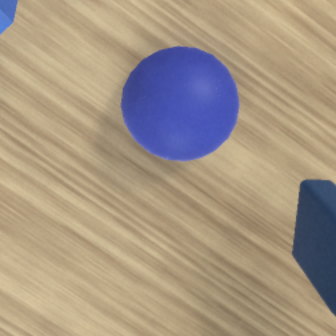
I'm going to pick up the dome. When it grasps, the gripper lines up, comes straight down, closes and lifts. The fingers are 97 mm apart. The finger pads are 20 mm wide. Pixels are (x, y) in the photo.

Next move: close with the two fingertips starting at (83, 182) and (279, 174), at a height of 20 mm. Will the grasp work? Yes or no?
No
